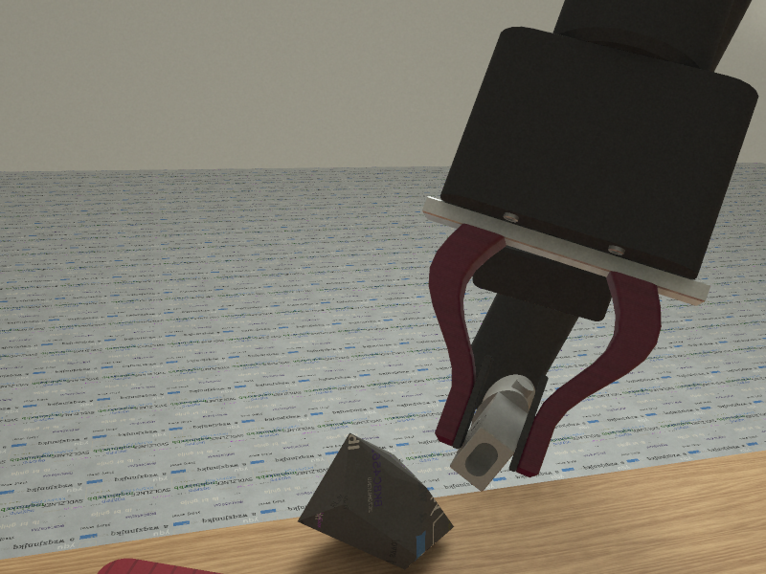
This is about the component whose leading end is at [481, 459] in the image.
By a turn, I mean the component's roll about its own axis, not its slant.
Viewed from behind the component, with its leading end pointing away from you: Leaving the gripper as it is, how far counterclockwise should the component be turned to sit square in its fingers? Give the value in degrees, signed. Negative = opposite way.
-18
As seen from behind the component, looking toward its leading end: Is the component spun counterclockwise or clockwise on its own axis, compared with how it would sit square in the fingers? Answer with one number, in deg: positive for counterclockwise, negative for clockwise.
18
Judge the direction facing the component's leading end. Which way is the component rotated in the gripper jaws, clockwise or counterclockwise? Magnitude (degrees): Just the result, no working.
clockwise, 18°
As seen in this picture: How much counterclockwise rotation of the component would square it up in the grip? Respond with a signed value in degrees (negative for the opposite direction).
18
